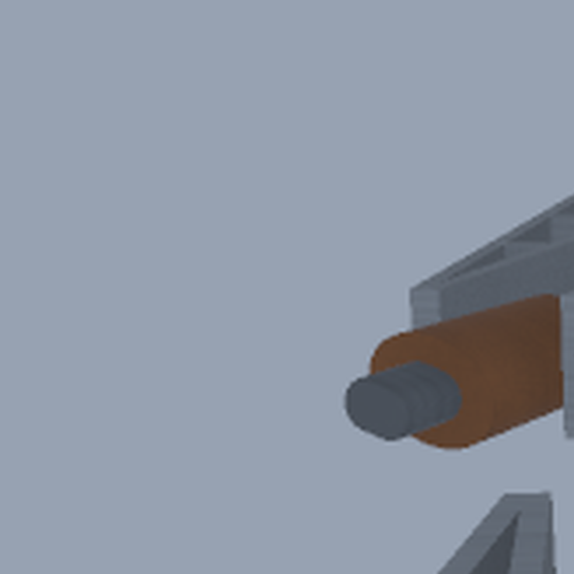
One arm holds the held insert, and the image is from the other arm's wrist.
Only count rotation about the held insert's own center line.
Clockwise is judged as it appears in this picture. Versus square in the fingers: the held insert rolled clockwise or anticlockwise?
clockwise

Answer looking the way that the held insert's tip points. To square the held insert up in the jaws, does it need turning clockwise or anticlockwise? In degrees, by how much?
18 degrees clockwise
